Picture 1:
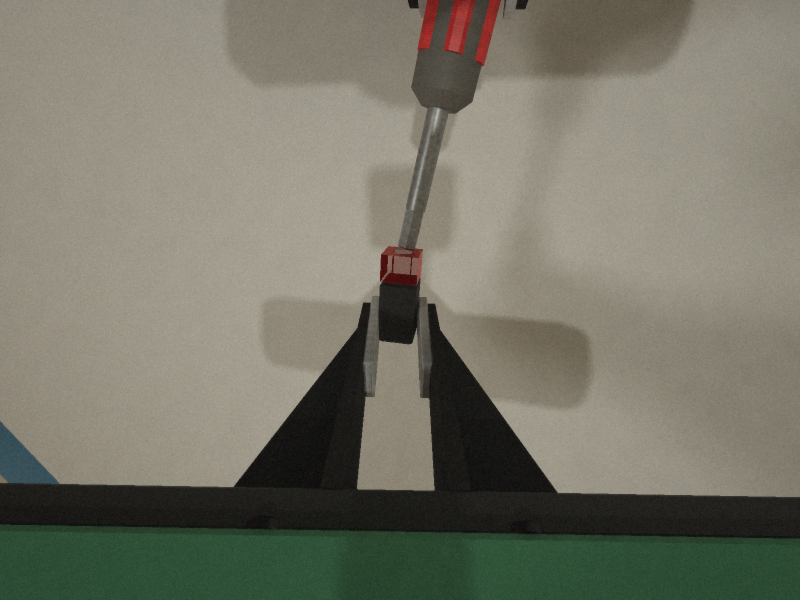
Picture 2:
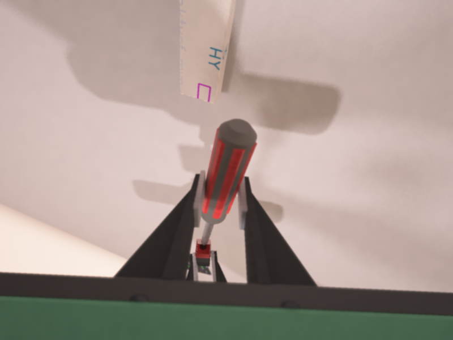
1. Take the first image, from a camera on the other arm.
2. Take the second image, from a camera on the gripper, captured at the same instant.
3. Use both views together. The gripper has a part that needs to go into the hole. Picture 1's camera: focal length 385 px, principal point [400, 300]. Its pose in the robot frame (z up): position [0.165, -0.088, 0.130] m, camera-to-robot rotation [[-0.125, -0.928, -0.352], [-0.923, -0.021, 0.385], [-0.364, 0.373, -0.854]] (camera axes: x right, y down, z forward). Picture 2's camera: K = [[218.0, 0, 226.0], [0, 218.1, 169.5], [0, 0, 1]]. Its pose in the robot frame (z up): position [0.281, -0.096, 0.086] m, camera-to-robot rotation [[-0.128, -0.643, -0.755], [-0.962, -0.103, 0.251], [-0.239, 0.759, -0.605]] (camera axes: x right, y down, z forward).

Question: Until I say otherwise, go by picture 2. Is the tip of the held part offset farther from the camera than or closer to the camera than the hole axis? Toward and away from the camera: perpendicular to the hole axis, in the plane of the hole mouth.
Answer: farther
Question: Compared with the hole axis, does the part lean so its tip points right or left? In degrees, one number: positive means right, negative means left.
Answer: -9
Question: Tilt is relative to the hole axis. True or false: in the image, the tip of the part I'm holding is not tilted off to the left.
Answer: False
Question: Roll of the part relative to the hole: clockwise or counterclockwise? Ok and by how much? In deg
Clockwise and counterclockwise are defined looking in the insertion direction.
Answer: Can't tell exactly from this view: probably between 19 deg clockwise and 12 deg counterclockwise. I'd look again from closer, or from another side.
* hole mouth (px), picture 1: [402, 251]
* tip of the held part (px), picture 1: [406, 247]
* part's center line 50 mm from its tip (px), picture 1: [457, 27]
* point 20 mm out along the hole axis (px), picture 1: [407, 169]
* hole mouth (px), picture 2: [203, 246]
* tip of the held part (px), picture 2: [204, 241]
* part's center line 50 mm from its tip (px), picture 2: [217, 198]
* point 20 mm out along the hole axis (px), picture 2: [202, 232]
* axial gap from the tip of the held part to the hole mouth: 0.5 mm
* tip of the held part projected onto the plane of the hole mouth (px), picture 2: [204, 242]
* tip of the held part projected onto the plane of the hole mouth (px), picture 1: [406, 249]
